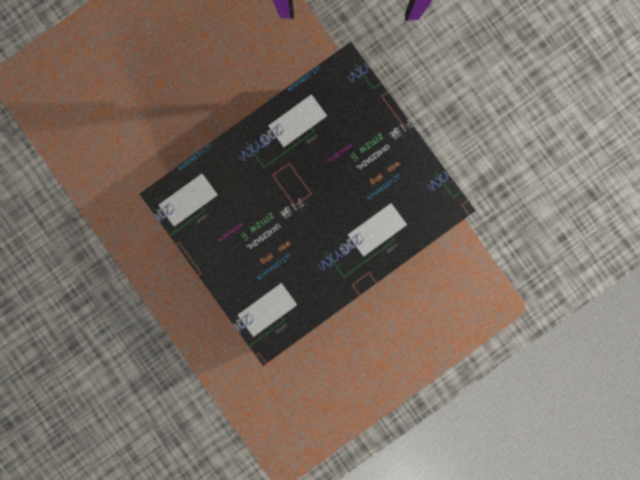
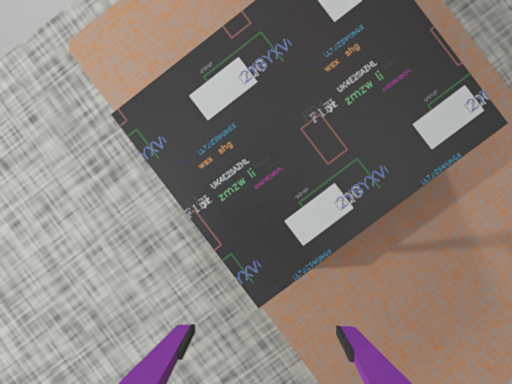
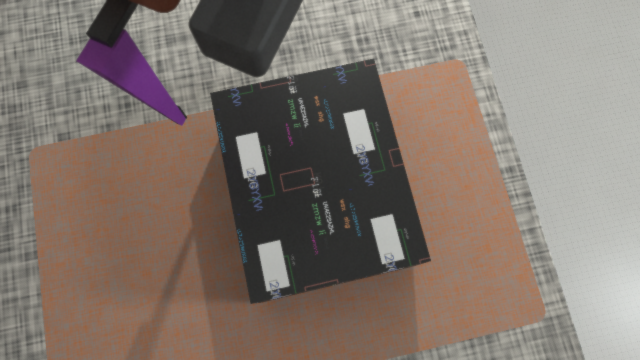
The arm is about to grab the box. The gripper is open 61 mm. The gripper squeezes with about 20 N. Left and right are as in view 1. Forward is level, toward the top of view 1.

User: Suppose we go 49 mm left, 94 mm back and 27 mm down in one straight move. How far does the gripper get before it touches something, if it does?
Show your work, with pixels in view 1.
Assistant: Path of the gripper's tip: (349, 16) to (266, 193)
Height above the table: 105 mm to 78 mm
Nothing is in the way.
Answer: All the way
